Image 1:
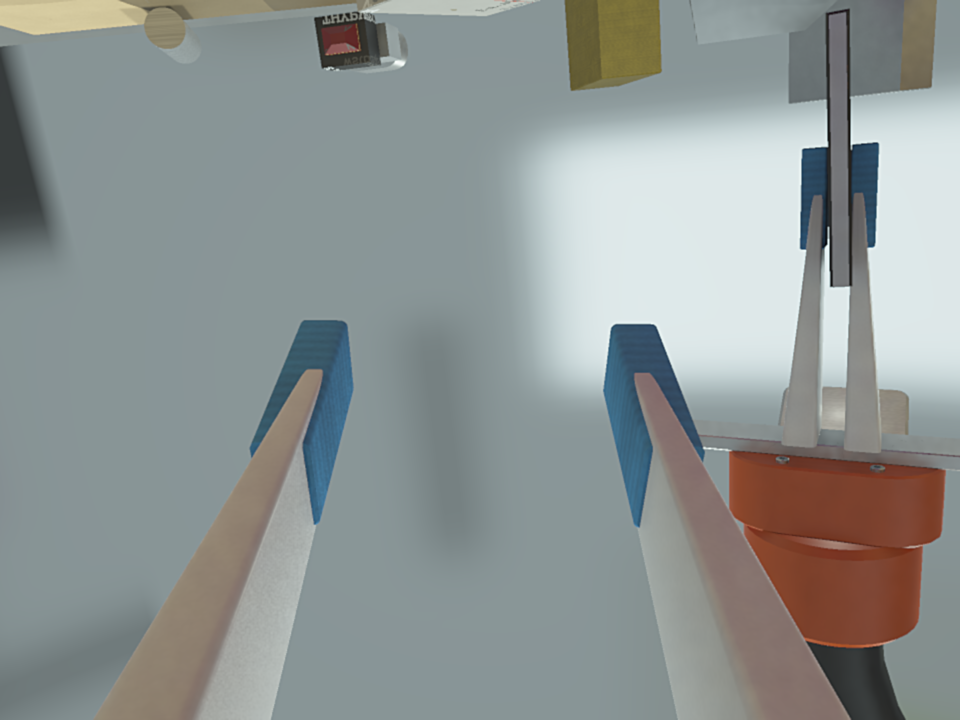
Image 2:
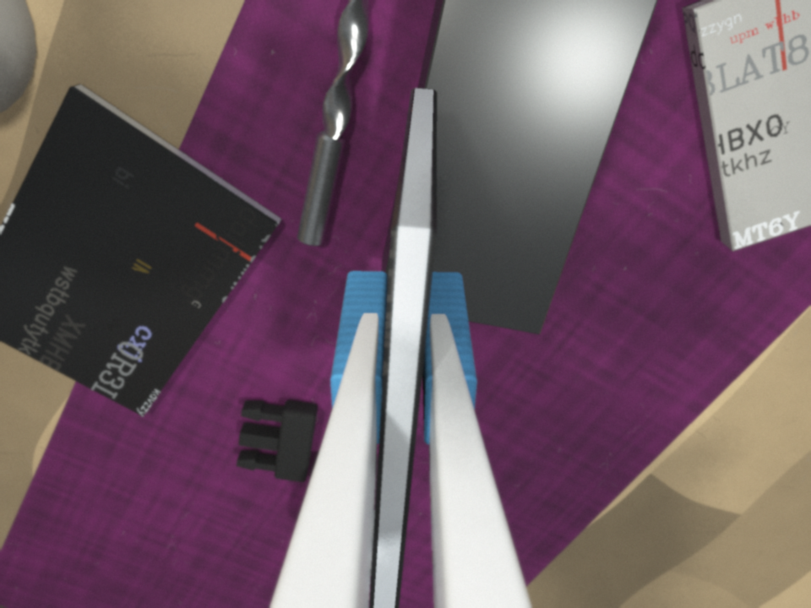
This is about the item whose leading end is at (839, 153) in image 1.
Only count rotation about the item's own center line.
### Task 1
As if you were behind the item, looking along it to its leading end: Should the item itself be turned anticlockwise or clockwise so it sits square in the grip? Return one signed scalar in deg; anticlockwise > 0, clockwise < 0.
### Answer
2
